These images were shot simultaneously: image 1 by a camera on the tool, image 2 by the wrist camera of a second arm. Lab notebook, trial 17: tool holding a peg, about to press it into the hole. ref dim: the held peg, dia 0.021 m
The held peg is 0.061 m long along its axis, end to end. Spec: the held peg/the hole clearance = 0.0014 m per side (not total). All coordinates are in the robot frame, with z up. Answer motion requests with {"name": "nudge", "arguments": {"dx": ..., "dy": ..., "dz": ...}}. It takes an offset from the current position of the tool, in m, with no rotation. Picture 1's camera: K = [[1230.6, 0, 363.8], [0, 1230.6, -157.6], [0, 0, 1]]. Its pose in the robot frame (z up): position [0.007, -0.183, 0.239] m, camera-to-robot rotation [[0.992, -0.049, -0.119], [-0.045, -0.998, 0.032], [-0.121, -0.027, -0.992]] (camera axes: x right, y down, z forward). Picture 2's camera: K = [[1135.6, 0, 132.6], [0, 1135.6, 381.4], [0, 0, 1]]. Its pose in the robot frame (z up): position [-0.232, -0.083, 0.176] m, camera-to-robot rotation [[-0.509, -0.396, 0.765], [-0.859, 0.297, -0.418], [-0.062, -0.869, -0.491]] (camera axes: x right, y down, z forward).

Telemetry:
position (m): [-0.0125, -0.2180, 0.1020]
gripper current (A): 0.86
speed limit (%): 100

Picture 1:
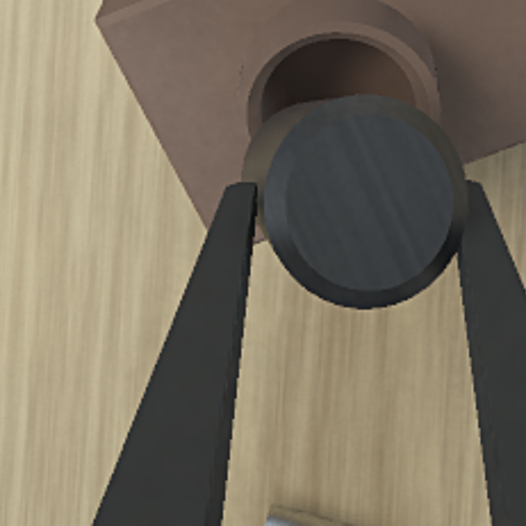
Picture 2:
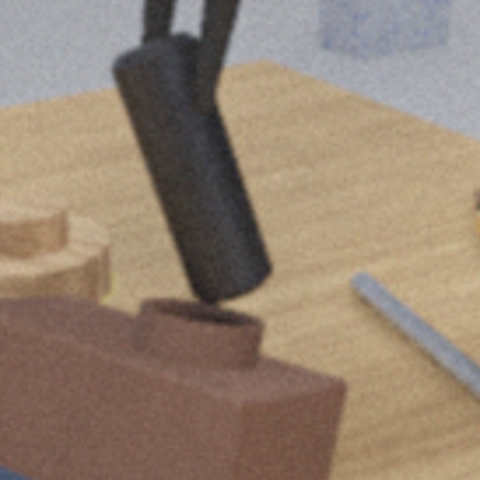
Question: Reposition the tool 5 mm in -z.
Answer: {"name": "nudge", "arguments": {"dx": 0.0000, "dy": 0.0000, "dz": -0.0050}}
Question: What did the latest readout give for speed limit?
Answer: 100%
